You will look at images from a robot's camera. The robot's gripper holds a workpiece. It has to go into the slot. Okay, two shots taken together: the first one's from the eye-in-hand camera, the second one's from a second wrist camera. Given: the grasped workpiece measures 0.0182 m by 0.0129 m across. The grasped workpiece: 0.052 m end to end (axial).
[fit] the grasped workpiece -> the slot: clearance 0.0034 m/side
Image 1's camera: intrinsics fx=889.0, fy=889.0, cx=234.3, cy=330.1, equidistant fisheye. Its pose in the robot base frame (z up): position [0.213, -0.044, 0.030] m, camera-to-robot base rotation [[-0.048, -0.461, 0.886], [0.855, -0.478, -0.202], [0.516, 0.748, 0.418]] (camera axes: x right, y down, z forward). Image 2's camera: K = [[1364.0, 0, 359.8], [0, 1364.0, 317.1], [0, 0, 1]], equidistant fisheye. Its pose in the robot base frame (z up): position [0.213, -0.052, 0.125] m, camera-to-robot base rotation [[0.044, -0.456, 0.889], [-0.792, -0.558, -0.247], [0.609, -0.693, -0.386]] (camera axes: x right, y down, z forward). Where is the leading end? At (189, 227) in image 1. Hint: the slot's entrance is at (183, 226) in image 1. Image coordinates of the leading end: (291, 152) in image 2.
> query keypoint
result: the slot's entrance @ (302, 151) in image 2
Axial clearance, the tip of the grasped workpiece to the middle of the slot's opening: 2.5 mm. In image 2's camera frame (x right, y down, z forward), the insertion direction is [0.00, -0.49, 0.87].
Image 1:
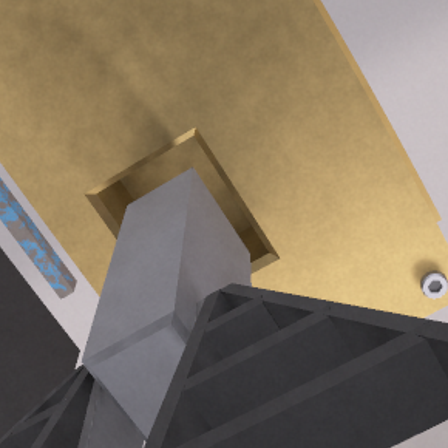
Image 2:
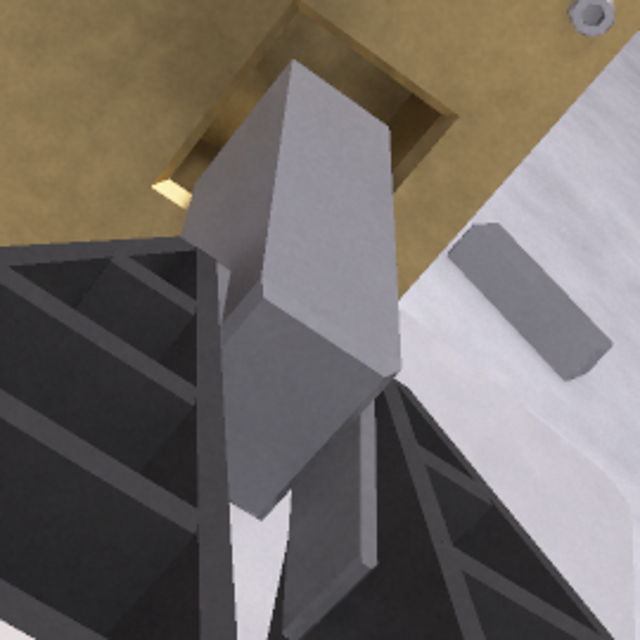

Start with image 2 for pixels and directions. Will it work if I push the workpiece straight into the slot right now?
Yes. It's lined up and straight, so slide it straight in.
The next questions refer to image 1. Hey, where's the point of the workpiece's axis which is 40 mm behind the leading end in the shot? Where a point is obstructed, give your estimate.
(175, 347)
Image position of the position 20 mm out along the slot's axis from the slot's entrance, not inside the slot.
(176, 277)
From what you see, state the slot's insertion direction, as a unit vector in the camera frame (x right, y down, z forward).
[0.00, -0.49, 0.87]
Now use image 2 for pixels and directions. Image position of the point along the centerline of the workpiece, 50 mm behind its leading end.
(262, 400)
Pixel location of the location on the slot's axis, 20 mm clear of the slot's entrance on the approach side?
(295, 228)
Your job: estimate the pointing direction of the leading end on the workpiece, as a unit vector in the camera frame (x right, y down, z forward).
[0.00, -0.49, 0.87]
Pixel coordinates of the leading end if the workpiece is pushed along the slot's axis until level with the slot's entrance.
(292, 144)
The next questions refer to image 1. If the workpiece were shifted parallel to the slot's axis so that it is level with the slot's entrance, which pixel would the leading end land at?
(190, 222)
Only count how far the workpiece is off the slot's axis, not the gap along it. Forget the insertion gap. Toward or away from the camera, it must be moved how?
Away from the camera
